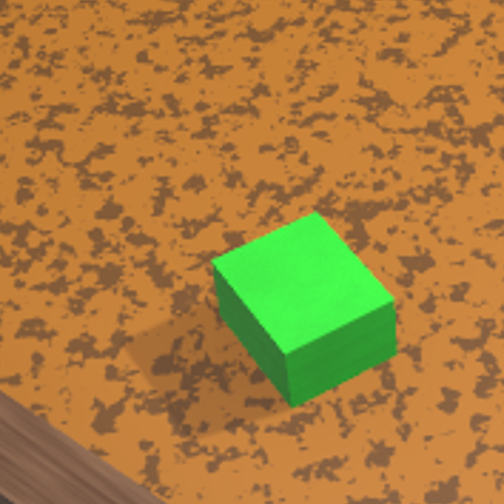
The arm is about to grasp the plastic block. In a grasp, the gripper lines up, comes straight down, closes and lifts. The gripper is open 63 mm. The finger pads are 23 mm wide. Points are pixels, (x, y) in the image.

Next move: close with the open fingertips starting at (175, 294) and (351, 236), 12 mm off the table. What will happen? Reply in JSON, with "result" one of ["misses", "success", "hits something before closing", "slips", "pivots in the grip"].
{"result": "success"}
